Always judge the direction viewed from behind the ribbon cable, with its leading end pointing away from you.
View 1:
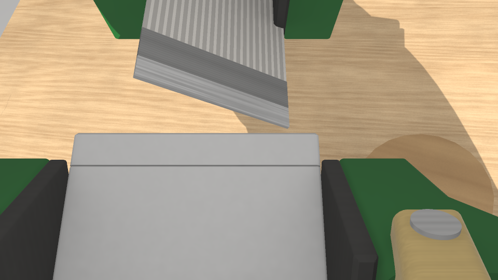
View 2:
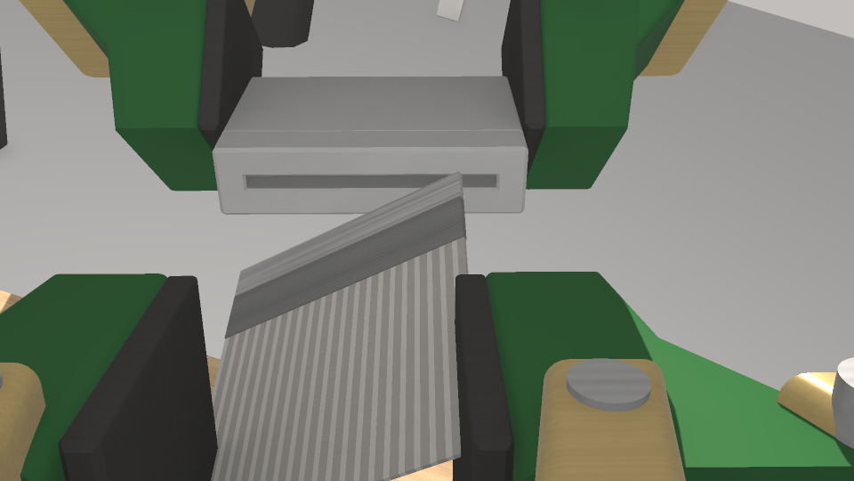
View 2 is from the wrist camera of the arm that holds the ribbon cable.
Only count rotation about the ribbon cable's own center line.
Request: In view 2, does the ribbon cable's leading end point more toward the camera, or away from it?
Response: away
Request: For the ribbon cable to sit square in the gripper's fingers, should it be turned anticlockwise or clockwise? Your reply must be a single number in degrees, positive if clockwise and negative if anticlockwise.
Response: 29
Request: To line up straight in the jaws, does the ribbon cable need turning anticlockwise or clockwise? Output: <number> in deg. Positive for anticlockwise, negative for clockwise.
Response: -29
